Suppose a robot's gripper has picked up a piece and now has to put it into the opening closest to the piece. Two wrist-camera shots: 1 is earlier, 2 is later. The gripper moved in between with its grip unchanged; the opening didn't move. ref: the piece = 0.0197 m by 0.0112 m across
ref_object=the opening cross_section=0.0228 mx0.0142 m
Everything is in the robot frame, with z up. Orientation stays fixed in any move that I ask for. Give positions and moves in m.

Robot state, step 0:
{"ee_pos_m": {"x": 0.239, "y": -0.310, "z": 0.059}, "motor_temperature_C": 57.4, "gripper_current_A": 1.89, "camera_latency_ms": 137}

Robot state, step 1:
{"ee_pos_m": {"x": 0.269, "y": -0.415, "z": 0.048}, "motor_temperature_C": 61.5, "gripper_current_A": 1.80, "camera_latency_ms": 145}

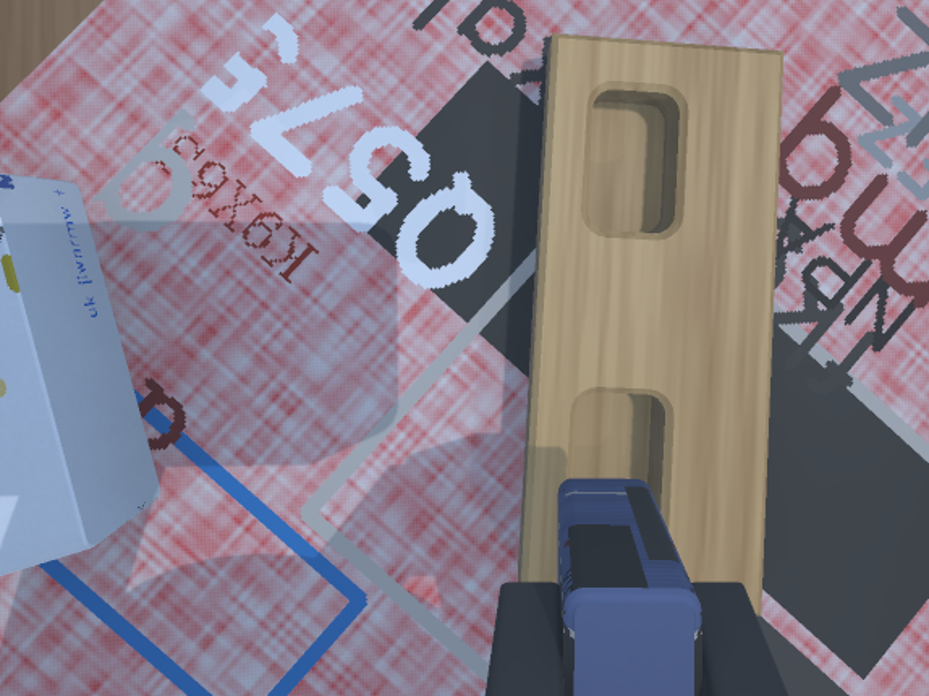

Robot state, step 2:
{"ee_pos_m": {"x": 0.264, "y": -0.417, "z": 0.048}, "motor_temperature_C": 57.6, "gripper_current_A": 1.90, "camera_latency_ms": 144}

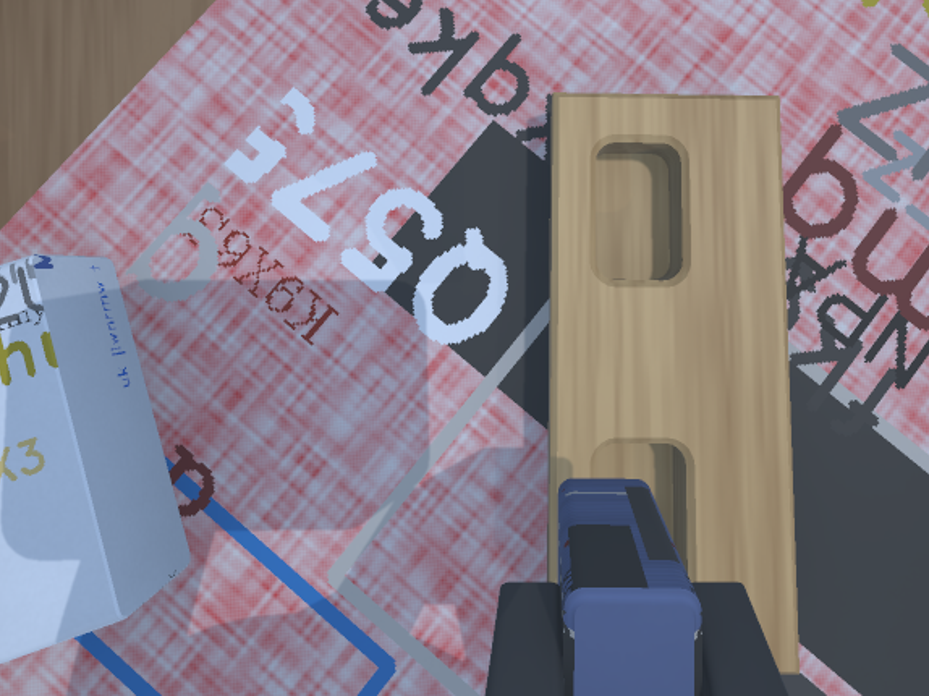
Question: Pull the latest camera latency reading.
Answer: 144 ms
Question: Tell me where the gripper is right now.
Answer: {"x": 0.264, "y": -0.417, "z": 0.048}
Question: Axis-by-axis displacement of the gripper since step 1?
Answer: {"x": -0.005, "y": -0.002, "z": 0.000}
